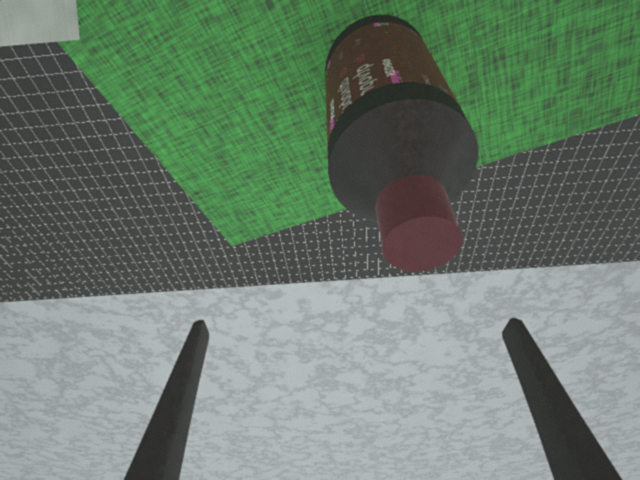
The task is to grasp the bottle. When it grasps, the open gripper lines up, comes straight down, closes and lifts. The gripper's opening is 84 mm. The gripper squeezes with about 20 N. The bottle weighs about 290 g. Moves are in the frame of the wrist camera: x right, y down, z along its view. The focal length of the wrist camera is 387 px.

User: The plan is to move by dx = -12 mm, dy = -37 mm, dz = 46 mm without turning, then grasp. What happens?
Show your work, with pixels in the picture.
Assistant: Open fingertips: (210, 208) and (420, 207)
Their height above the table: 132 mm
Way in: a finger hits the bottle at (430, 255).
Answer: A finger hits the bottle on the way in.
